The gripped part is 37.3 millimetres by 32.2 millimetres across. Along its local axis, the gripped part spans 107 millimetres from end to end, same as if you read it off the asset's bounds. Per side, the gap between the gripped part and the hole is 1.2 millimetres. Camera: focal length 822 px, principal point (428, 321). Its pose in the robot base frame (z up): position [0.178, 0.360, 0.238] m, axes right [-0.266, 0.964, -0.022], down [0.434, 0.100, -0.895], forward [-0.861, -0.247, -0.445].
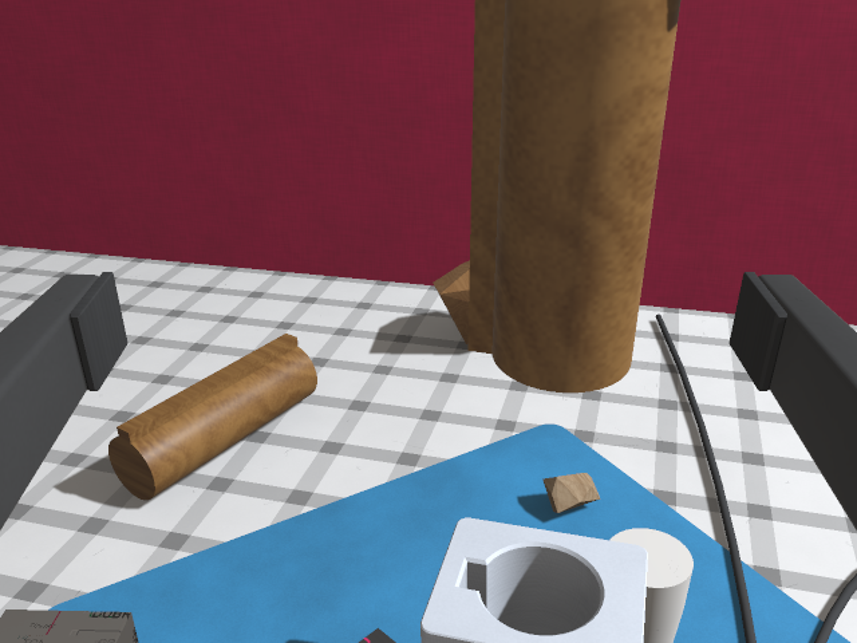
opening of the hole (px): (539, 585)
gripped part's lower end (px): (560, 353)
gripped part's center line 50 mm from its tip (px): (578, 144)
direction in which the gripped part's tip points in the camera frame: [0.01, 0.87, 0.49]
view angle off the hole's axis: 46 degrees
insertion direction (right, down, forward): [0.02, 0.90, 0.44]
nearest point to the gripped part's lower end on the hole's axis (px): (552, 337)
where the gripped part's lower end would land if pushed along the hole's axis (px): (546, 607)
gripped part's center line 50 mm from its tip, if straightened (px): (573, 140)

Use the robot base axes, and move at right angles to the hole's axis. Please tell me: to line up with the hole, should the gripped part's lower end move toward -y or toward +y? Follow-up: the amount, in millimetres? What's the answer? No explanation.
-y, 3.1 mm

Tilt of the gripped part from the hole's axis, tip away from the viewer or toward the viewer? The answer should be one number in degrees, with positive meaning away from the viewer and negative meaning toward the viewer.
3

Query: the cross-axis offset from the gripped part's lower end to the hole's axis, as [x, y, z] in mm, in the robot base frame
[-7.8, -3.1, 0.0]

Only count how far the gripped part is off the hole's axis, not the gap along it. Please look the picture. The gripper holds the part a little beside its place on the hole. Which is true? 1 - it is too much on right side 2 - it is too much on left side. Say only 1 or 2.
1

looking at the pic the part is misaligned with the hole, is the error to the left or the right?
to the right

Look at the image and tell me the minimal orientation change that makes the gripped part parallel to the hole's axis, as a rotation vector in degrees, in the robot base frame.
[2, -3, 0]

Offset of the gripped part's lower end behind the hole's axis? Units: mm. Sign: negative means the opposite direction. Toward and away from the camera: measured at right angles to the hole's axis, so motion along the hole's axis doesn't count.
-8.1

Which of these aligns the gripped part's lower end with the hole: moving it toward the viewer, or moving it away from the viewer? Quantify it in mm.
away, 8.1 mm

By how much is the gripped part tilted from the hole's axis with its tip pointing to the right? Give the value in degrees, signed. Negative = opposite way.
-1

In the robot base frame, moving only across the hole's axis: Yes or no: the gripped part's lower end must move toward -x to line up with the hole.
yes
